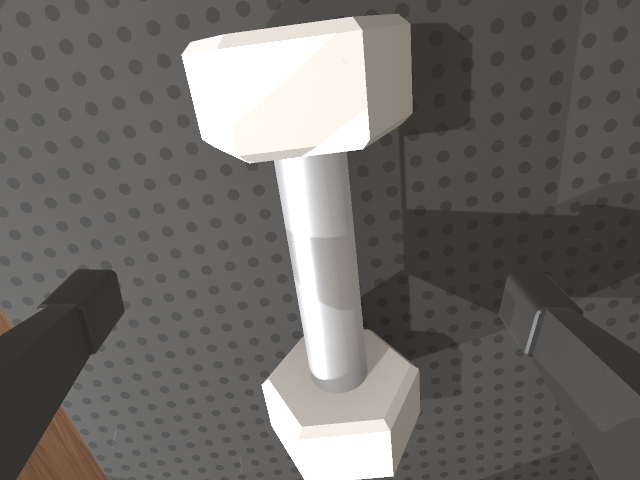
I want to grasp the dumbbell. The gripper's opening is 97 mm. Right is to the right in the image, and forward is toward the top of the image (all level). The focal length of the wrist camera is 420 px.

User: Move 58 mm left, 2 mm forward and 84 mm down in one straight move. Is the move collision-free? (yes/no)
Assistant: no

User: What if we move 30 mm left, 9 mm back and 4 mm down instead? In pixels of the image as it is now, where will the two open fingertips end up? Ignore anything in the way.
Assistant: (22, 312) and (379, 315)

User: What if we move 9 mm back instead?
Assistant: (129, 322) and (495, 324)

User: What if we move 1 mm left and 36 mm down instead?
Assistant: (165, 232) and (457, 235)

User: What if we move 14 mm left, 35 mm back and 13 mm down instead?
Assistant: (117, 363) and (422, 365)
